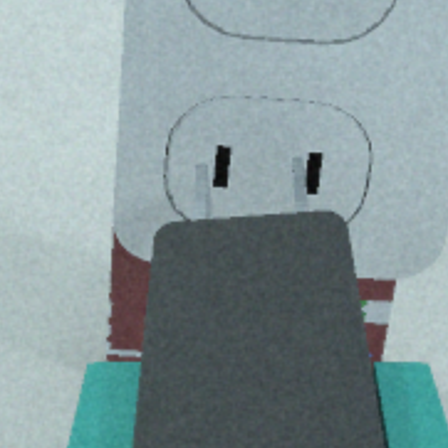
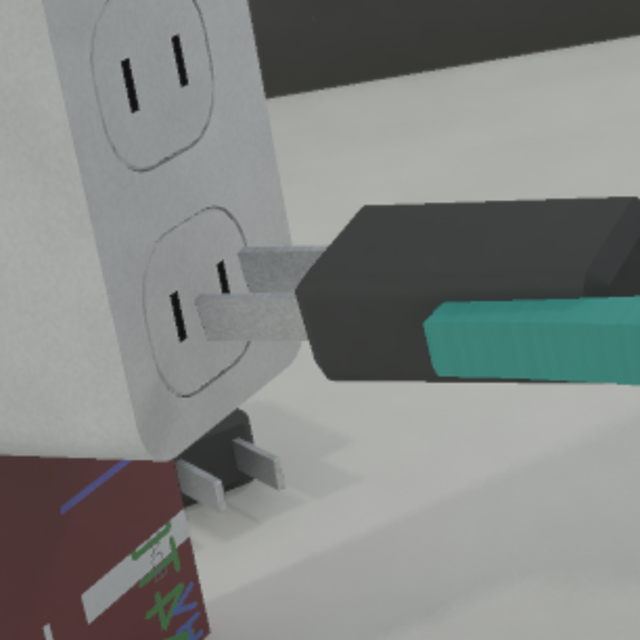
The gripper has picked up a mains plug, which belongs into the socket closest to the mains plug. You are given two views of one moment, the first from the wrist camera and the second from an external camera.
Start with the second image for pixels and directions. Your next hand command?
Roll the mains plug 10.1° clockwise, as seen from its tail end. Move the mains plug 1 mm toward the bottom of the picture and 3 mm further from the camera. Then push it straight in.

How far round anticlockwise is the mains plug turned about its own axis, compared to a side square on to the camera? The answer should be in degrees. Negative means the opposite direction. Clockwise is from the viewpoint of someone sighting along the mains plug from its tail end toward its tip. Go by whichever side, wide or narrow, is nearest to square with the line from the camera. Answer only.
29.5

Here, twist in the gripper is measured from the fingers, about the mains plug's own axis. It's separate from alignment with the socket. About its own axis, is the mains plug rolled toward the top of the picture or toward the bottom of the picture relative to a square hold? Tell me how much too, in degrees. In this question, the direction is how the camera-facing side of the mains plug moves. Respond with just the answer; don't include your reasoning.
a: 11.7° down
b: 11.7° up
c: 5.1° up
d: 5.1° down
d
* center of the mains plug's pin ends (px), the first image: (251, 178)
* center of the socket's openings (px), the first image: (267, 170)
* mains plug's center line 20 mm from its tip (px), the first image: (254, 275)
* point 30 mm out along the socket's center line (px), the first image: (275, 317)
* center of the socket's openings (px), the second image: (201, 300)
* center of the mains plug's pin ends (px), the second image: (223, 293)
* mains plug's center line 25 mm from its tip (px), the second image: (389, 291)
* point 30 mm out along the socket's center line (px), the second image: (397, 299)
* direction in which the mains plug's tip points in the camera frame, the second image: [-0.88, -0.04, 0.47]
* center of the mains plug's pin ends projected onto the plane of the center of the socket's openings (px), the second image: (189, 293)
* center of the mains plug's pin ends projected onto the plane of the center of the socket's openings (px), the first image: (250, 157)
